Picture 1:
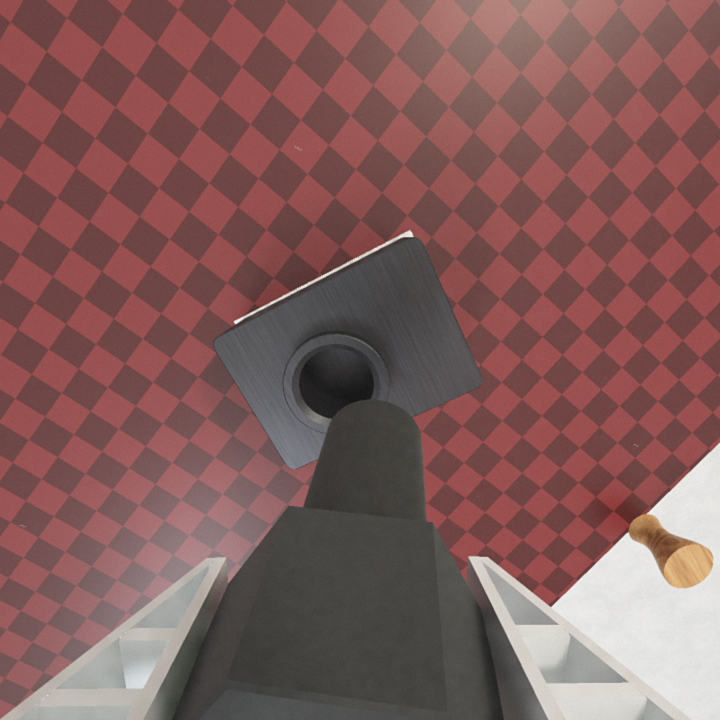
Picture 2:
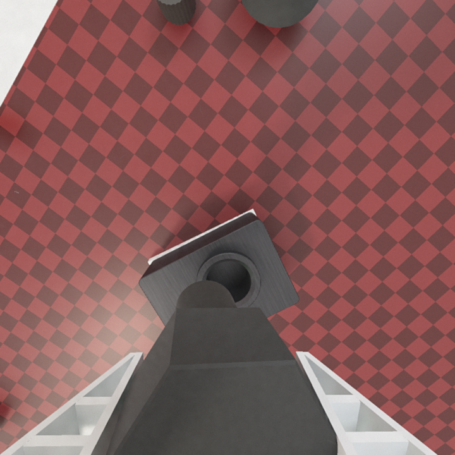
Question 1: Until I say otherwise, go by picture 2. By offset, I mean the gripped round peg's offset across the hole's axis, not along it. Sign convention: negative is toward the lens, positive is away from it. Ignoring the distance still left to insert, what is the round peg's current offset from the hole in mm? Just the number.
-4
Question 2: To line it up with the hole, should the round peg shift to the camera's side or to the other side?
the other side
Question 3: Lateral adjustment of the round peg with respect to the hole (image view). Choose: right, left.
Right
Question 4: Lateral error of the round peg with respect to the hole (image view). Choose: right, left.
Left
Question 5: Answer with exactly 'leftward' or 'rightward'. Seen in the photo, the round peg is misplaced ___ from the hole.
leftward
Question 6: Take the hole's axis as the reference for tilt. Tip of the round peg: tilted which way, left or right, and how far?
5° to the left
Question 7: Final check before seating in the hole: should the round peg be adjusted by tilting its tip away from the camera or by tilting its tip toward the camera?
It should be adjusted by tilting its tip 6° toward the camera.
